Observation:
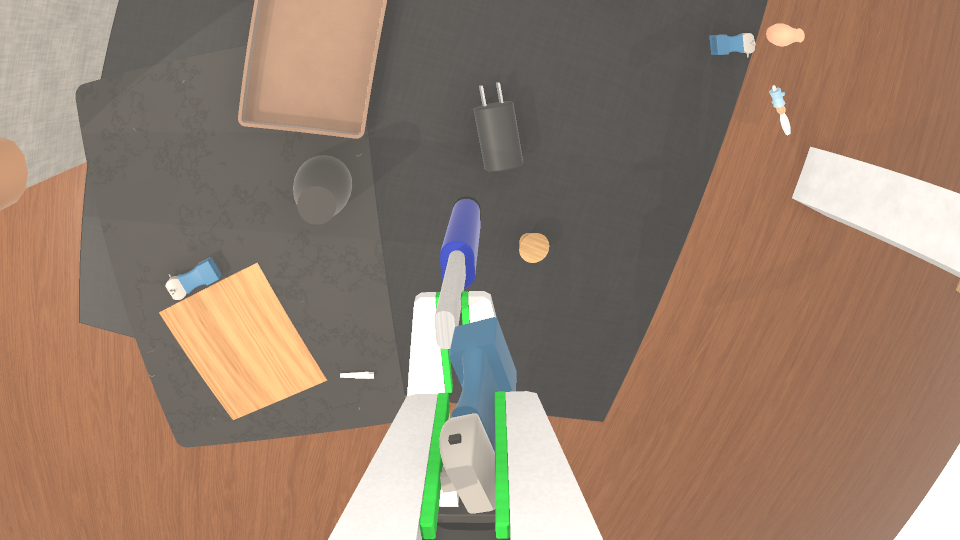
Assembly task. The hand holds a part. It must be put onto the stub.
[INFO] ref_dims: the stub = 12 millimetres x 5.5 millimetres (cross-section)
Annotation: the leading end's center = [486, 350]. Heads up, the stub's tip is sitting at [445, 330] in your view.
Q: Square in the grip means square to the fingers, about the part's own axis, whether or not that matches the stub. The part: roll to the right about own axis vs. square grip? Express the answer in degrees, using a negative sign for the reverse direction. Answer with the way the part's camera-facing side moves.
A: -16
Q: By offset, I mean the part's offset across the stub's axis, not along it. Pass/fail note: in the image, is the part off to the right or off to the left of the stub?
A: Off to the right
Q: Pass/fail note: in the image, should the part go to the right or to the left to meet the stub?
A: To the left
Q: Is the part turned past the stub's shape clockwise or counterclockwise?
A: counterclockwise
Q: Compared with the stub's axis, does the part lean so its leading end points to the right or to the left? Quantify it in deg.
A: 2° right
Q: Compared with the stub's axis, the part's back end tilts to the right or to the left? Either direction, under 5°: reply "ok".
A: ok
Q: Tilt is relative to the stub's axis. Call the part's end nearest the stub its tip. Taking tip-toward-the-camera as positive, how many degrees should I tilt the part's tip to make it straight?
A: -3 degrees
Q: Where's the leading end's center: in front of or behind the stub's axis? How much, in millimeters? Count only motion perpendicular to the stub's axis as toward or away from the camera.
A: 3.7 mm in front
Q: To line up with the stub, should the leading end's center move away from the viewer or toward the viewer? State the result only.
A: away
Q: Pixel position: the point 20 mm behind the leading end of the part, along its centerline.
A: [480, 401]
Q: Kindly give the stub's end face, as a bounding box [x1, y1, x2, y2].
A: [434, 311, 455, 349]
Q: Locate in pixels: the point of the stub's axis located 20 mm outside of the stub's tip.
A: [437, 371]
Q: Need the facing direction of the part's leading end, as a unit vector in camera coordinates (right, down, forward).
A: [0.07, -0.43, 0.90]
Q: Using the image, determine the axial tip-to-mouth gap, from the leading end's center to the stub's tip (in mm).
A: 13.7
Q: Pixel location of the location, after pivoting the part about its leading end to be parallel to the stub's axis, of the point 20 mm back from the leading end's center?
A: [483, 398]
